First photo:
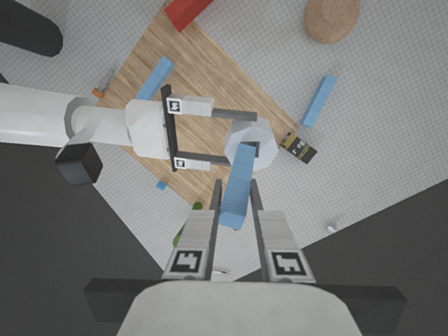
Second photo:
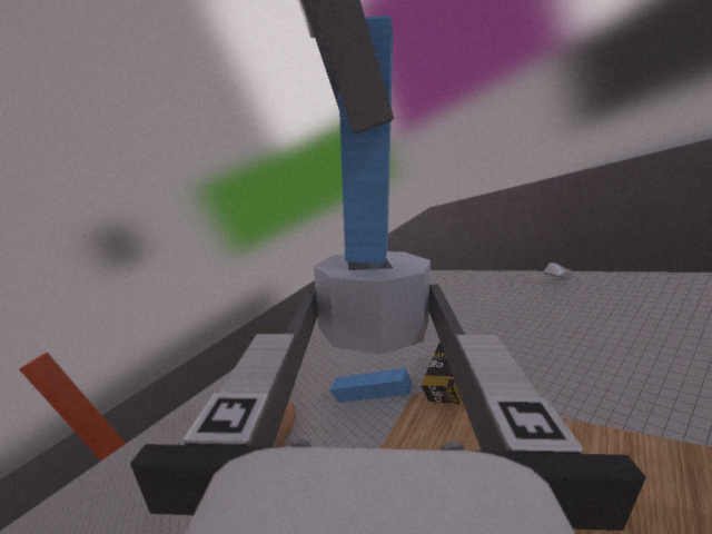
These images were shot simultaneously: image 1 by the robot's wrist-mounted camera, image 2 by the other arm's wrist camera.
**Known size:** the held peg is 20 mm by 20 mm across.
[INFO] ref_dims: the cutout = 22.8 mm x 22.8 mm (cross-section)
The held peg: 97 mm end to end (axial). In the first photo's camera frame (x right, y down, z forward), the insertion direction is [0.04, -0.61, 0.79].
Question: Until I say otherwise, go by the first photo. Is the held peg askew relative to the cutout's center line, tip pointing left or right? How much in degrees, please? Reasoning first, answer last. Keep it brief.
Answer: Tip at (245, 151)
50 mm back along its center line: (239, 180)
If it were straight, that would be at (248, 180)
The difference has a component of 8.7 px left
At about 1.06 px/mm, that's 8.7 / 1.06 = 8.2 mm
Its back end leans asin(8.2 / 50) = 9° that way, so its tip points right
=> 9° right
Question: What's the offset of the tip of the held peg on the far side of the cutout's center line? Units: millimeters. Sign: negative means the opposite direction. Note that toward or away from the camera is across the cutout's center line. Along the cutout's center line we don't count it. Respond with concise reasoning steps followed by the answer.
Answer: The first photo: tip at (245, 151), cutout at (249, 149)
The second photo: tip at (367, 255), cutout at (368, 263)
Let g be the gap along the axis, d the offset away from the first photo's camera, and s the offset to the right in the first photo
s ≈ -5.0 mm
In the first photo it looks 1.5 mm out along the axis: 0.54 g + 0.84 d + 0.02 s = 1.5
In the second photo it looks 4.2 mm out along the axis: 0.97 g + 0.05 d + 0.25 s = 4.2
Solving: g = 5.7 mm, d = -1.8 mm
=> -1.8
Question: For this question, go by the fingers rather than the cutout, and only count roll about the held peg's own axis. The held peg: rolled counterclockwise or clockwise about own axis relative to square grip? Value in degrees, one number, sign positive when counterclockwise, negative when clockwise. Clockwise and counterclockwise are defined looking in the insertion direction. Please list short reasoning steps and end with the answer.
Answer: Across its tip, its midline runs from (237, 149) to (253, 153)
Square in the fingers, that would run from (237, 151) to (253, 152)
So it's rolled about 12° clockwise
=> -12
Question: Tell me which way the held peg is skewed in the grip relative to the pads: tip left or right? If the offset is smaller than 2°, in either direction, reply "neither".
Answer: right
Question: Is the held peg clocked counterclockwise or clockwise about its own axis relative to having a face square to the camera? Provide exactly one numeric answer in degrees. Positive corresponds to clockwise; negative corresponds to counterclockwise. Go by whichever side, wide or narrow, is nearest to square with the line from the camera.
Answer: 3
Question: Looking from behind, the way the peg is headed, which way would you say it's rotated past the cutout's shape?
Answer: Clockwise.
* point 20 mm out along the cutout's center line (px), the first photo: (250, 159)
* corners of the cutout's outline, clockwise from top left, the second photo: (347, 259), (386, 257), (393, 268), (348, 270)
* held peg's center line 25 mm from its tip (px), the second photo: (367, 208)
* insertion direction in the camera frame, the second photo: [0.03, 0.96, 0.26]
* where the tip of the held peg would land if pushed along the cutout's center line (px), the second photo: (367, 266)
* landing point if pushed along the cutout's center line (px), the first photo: (245, 149)
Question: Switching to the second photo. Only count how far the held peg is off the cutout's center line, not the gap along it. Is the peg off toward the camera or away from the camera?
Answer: toward the camera
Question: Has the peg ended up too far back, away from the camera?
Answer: No
